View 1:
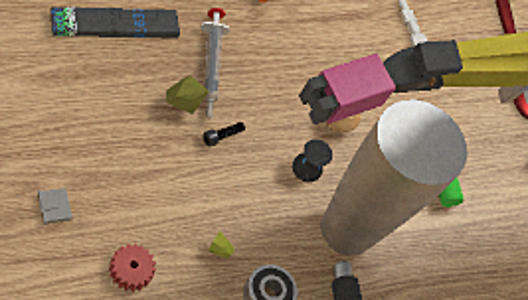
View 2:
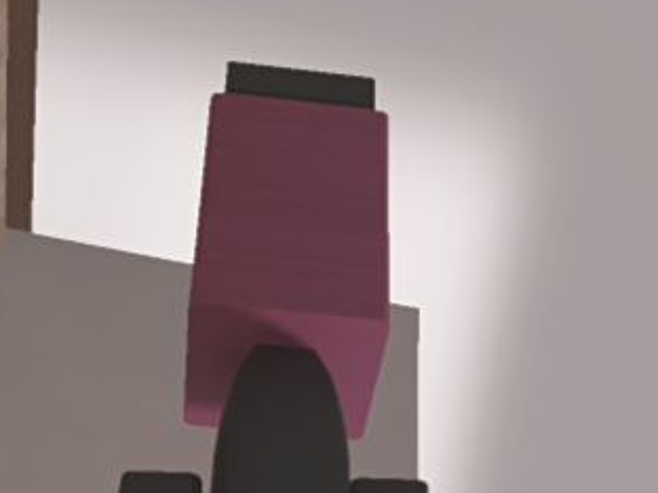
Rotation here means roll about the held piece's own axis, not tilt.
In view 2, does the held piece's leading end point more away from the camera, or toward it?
Away

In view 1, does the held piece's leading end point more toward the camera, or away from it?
Toward

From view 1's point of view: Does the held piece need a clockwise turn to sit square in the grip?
Yes

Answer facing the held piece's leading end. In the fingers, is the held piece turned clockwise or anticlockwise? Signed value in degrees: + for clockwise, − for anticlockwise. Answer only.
-5

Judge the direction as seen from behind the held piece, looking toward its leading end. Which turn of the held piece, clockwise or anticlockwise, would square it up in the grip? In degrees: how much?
Anticlockwise, 5°
